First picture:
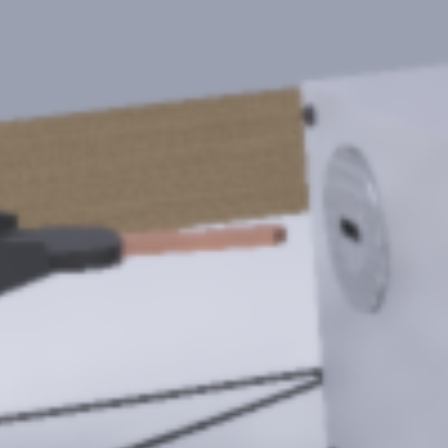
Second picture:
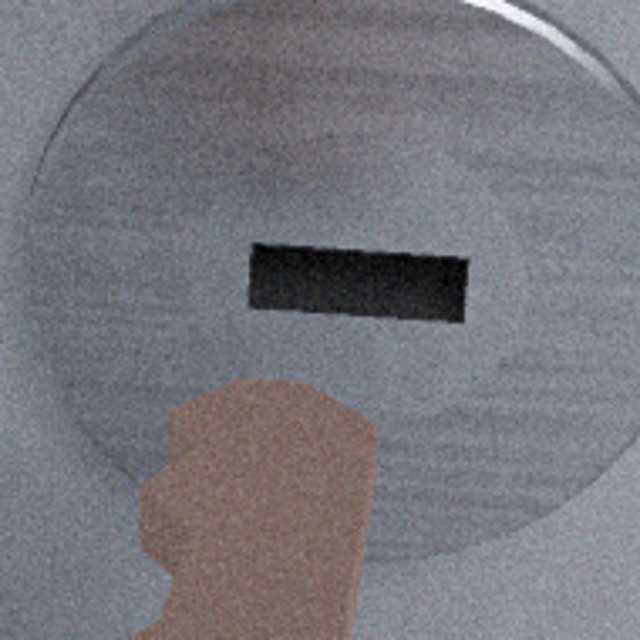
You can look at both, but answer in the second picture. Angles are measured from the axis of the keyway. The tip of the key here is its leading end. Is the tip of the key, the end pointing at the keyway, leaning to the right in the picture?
Yes

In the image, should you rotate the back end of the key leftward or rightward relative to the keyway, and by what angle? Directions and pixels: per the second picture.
Rightward, 3.2°

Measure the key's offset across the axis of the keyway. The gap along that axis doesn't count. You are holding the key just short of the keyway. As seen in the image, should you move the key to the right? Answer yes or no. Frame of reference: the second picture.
Yes

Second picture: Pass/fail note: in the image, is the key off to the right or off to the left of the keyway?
Off to the left

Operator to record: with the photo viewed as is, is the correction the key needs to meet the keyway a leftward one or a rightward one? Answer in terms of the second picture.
Rightward

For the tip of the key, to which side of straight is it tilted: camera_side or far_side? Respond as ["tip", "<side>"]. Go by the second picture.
["tip", "far_side"]

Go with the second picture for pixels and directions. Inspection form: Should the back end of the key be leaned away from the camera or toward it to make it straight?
The back end should be leaned 3.5° away from the camera.

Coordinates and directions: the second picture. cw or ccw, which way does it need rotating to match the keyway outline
cw

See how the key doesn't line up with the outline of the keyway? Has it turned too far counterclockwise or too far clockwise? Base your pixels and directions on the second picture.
counterclockwise

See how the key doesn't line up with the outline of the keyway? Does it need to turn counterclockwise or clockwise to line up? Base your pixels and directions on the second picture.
clockwise
